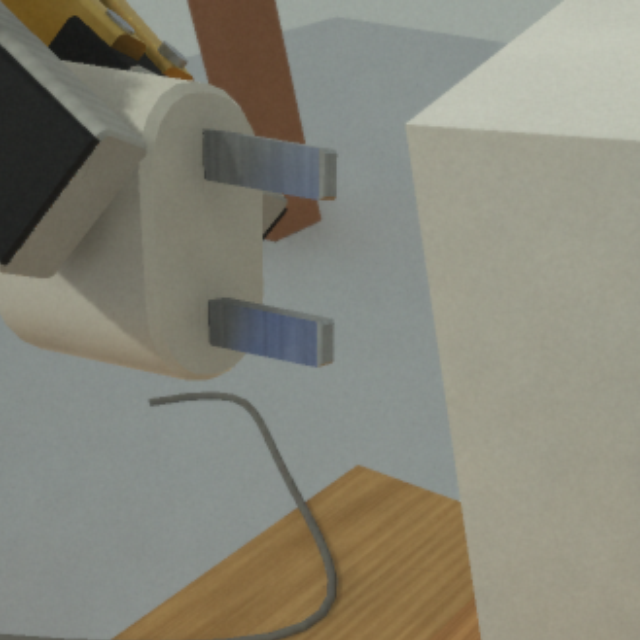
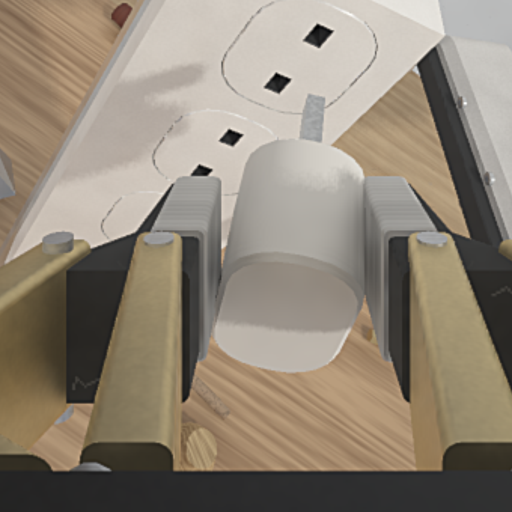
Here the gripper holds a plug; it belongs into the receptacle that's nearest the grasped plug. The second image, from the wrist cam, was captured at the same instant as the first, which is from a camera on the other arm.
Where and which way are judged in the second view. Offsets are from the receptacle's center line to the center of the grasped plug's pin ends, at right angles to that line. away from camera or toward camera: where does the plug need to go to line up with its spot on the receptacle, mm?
away from camera, 1.1 mm
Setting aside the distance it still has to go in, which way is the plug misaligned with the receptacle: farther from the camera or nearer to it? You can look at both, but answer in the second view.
Nearer
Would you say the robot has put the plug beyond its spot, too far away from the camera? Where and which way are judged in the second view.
No
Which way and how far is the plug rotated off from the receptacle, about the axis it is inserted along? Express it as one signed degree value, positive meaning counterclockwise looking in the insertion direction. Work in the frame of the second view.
+18°
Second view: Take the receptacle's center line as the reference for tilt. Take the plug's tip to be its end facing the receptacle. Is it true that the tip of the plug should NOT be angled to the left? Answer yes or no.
no
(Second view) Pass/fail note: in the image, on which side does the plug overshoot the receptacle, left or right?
Right
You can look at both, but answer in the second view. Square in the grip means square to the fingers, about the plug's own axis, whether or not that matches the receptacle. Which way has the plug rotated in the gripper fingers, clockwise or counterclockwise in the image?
Clockwise
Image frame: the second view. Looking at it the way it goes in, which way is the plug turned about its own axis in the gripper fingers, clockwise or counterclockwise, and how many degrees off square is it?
11° clockwise
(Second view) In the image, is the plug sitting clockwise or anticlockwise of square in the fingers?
clockwise
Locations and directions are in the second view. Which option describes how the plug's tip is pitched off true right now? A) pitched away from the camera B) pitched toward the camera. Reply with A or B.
A
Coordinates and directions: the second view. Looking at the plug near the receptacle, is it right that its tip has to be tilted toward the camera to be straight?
Yes
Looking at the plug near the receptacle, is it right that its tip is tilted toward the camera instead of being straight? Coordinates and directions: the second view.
No
